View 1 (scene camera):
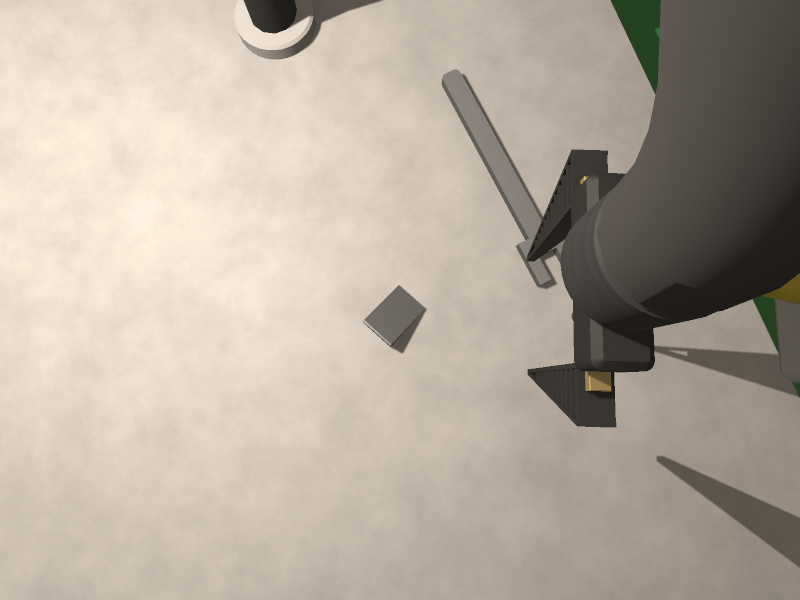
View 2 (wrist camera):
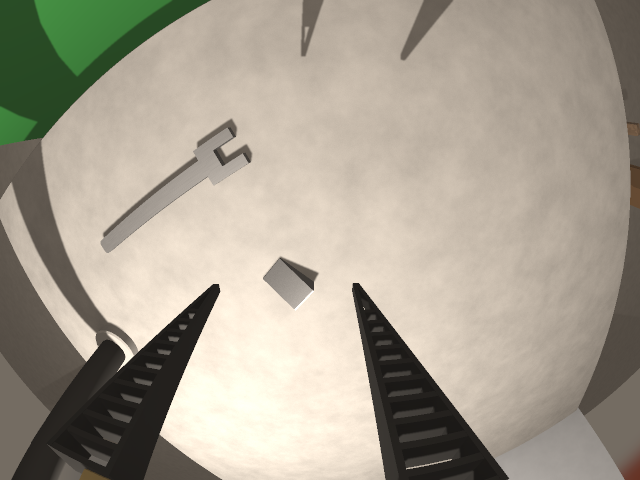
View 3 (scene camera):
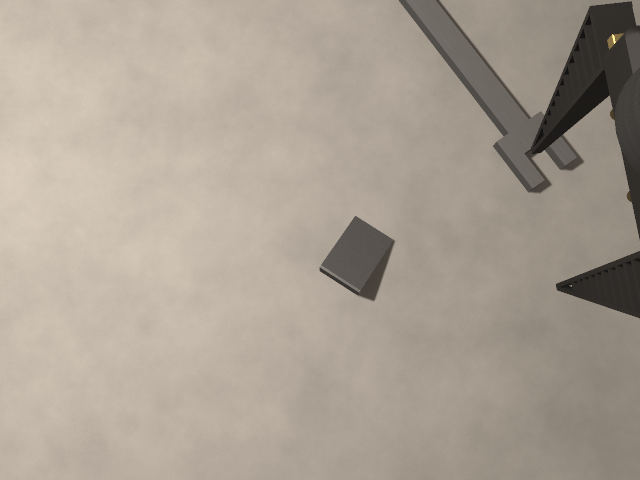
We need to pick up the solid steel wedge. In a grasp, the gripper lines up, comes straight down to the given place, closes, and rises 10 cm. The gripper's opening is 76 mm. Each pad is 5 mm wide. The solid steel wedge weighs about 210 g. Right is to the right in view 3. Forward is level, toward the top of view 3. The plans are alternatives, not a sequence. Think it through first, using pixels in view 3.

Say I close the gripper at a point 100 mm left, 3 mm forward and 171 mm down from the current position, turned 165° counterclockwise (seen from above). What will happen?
Open fingertips: [349, 304] and [362, 212]
Their height above the table: 12 mm
Way in: clear.
The fingers overlap it by 11 mm from their tips.
They meet a corner or a slope.
That's too steep for friction to hold.
Answer: It slips out of the fingers as they lift.

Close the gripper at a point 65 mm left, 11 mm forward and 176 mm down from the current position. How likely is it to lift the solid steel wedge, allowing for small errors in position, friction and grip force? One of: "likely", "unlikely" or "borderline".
Open fingertips: [391, 203] and [404, 294]
Their height above the table: 7 mm
Way in: clear.
Between the pads: nothing. They close 5 mm short of it.
Answer: unlikely
